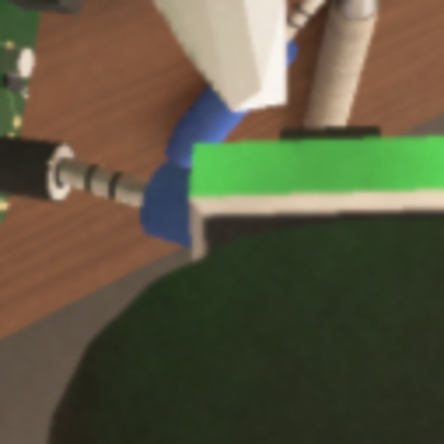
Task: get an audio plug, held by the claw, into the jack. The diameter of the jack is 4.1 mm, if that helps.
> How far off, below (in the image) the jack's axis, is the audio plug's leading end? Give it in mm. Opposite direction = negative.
-0.5
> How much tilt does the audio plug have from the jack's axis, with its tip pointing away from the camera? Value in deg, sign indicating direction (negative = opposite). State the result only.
3
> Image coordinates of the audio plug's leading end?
[62, 168]
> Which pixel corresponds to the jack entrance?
[61, 172]
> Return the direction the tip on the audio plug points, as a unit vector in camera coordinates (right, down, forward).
[-0.89, -0.26, 0.37]
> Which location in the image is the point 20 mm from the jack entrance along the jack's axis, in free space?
[208, 193]
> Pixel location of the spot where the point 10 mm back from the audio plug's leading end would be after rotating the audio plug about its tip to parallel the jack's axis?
[135, 178]
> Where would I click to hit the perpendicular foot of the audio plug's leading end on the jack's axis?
[63, 173]
